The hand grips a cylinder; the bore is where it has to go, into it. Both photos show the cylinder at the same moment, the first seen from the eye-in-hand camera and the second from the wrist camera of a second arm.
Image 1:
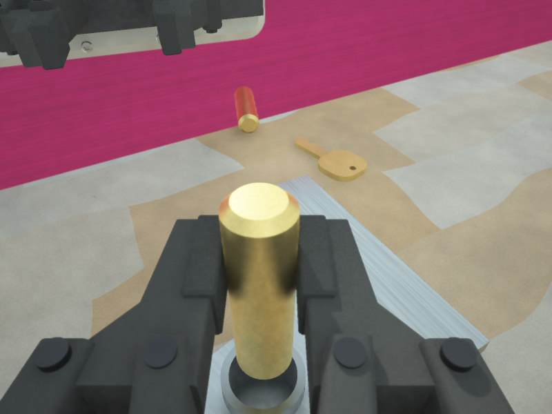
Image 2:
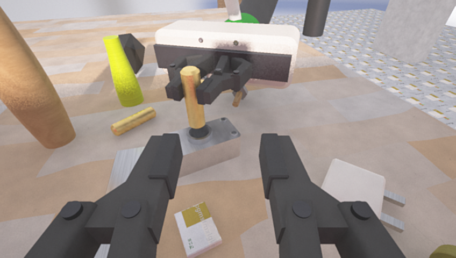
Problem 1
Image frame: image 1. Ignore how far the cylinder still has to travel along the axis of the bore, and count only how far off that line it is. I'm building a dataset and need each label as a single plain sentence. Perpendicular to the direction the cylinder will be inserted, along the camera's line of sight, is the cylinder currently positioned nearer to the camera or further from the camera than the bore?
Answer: It is positioned further from the camera.

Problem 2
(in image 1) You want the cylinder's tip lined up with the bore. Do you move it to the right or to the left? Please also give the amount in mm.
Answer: 0.5 mm left

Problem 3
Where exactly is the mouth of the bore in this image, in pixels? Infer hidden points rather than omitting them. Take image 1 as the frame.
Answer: [263, 373]

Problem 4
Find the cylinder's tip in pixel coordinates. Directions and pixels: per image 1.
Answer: [264, 356]

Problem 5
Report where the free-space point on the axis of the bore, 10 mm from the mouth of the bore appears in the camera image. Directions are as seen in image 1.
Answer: [262, 353]

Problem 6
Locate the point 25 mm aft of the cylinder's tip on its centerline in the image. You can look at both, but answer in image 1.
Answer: [262, 294]

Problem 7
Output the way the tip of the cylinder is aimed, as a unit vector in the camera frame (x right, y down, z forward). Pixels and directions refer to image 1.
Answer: [0.00, 0.77, 0.64]

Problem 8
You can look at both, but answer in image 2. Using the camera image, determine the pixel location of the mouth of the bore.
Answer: [199, 131]

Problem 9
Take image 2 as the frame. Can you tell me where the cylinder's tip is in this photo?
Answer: [197, 125]

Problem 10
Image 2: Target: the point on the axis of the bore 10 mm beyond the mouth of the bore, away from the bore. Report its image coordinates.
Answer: [197, 122]

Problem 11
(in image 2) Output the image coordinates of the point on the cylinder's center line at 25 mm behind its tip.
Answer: [193, 99]

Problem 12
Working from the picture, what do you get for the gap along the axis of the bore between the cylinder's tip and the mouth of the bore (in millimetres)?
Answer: 7.2

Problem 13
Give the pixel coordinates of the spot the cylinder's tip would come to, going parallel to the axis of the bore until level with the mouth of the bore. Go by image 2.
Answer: [198, 131]

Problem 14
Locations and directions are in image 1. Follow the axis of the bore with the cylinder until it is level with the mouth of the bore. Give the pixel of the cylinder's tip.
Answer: [265, 370]
